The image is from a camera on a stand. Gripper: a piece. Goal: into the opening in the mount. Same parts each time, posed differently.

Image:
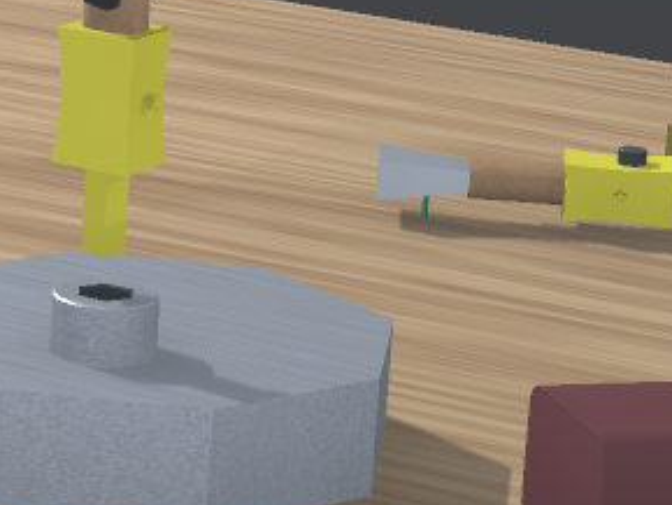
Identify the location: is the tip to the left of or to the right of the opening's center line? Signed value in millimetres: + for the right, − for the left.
-1
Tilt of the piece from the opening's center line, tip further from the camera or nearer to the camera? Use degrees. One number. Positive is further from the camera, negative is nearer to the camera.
0

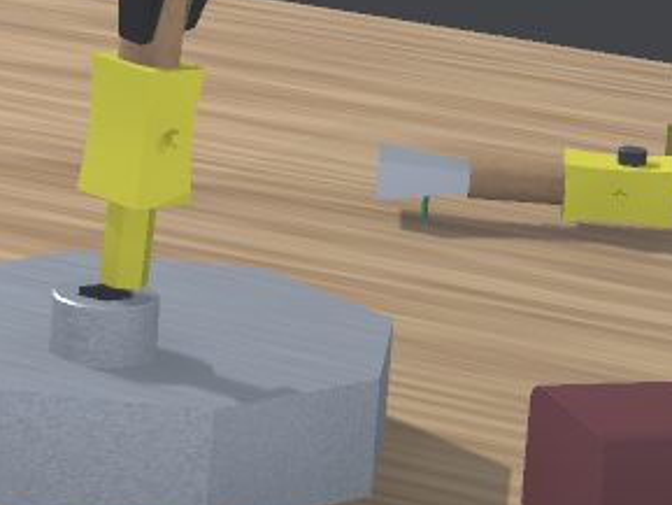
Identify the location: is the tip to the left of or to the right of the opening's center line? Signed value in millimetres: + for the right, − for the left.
3
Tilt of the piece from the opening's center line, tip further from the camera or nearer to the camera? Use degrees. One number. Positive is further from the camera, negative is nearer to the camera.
-1

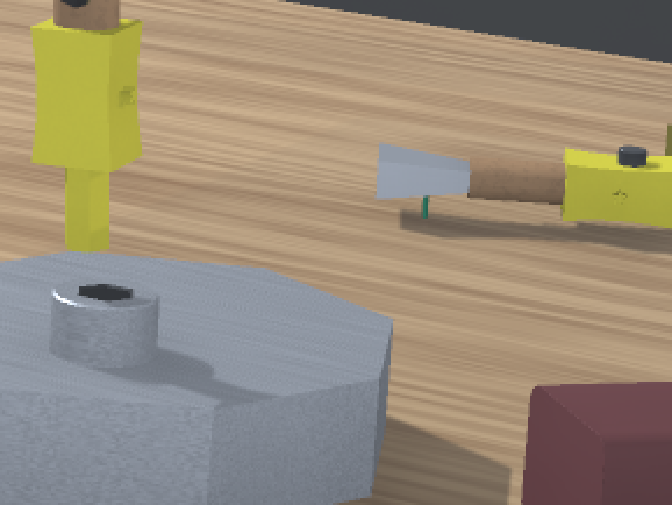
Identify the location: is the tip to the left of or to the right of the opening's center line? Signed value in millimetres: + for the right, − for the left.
-4

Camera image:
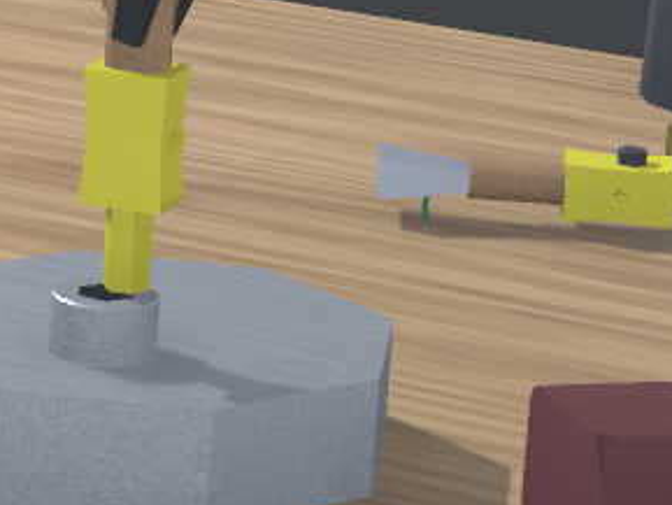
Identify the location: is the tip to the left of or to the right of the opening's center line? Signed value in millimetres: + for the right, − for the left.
3
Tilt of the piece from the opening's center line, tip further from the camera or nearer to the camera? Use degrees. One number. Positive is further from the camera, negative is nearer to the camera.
0

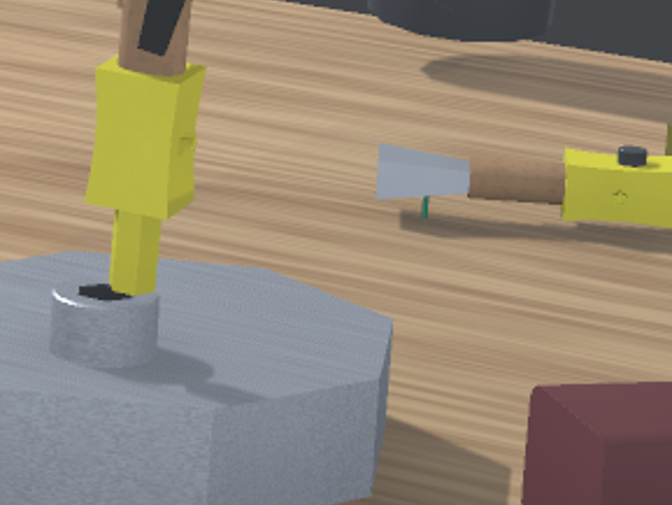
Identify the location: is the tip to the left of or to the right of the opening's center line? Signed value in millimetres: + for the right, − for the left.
4
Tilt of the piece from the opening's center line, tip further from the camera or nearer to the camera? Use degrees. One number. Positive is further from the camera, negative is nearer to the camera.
3

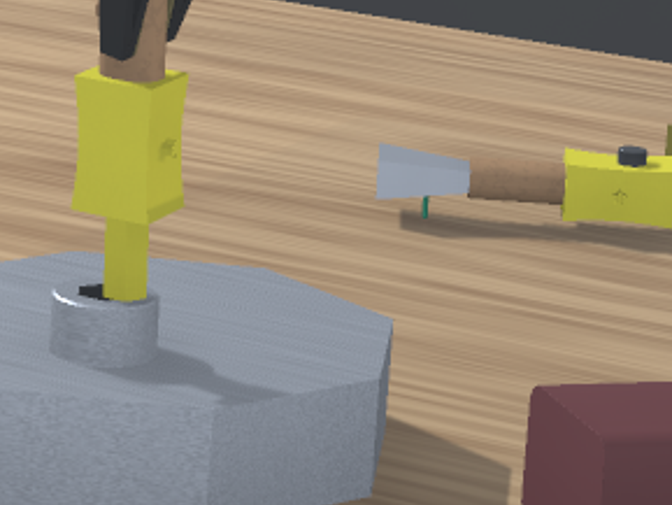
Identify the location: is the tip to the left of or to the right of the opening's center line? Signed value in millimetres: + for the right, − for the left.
3
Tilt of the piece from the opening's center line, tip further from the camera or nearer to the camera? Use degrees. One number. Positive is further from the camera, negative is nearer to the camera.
2

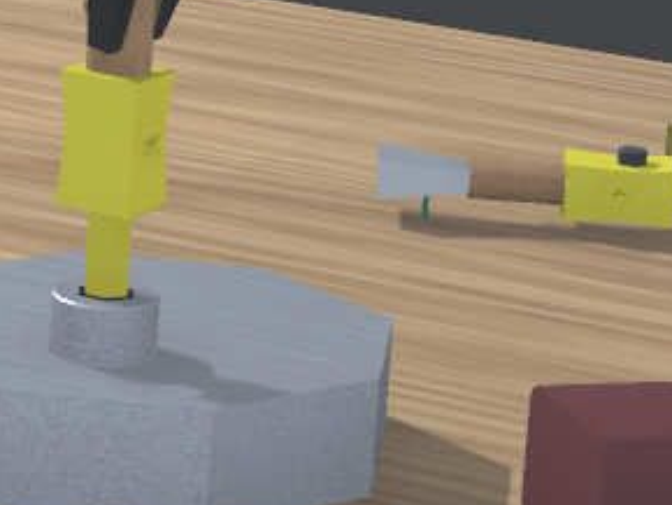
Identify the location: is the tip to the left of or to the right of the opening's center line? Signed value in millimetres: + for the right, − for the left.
0
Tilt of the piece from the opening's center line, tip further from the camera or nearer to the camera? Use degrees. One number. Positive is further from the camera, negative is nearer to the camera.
0

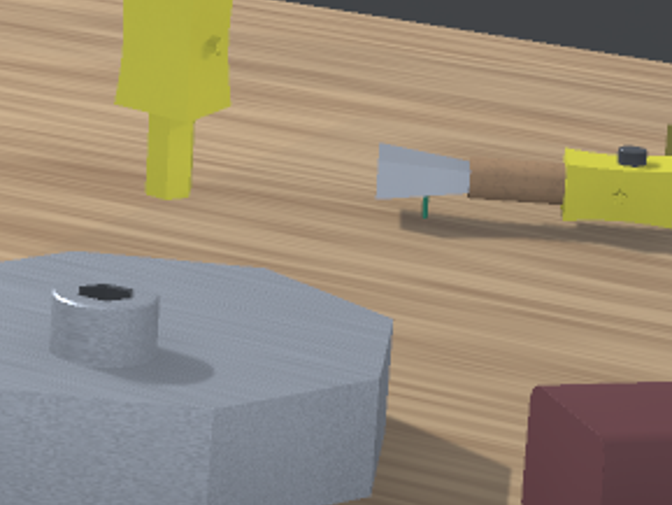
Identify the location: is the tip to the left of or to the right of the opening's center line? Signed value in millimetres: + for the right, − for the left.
10
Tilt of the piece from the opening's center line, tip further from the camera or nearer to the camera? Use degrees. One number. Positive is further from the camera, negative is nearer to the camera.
4
